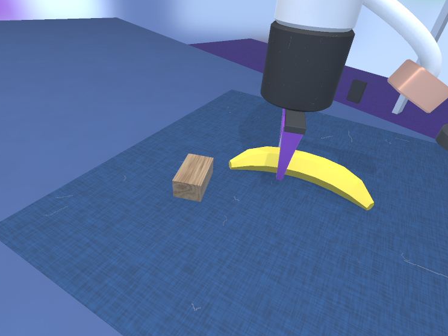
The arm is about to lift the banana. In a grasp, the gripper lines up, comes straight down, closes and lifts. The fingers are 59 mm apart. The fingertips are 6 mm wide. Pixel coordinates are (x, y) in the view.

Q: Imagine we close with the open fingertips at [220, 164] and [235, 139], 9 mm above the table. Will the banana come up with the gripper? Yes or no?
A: No
